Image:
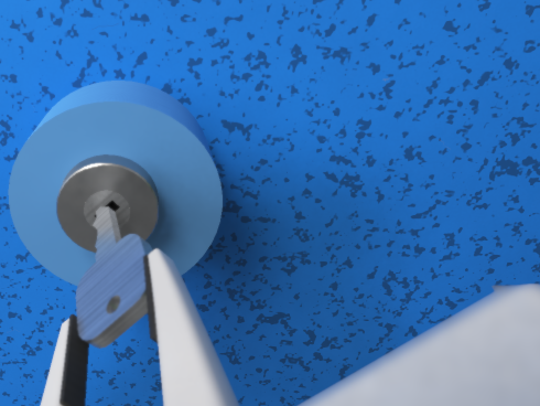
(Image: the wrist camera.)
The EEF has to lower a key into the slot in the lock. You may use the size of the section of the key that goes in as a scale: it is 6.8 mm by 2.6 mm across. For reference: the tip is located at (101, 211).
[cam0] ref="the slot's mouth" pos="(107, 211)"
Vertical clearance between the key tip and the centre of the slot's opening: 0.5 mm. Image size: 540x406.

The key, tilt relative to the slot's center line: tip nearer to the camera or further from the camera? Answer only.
Nearer
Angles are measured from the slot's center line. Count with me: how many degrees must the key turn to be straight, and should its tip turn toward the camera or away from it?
2 degrees, away from the camera.
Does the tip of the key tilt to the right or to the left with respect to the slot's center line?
Left
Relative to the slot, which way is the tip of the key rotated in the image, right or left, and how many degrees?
Left, 12 degrees
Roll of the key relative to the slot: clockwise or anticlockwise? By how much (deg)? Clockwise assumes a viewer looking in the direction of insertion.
0°
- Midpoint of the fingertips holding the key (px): (115, 292)
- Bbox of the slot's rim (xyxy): [93, 199, 120, 223]
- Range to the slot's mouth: 12.7 cm
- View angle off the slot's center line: 29°
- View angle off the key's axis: 32°
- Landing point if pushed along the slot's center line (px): (101, 210)
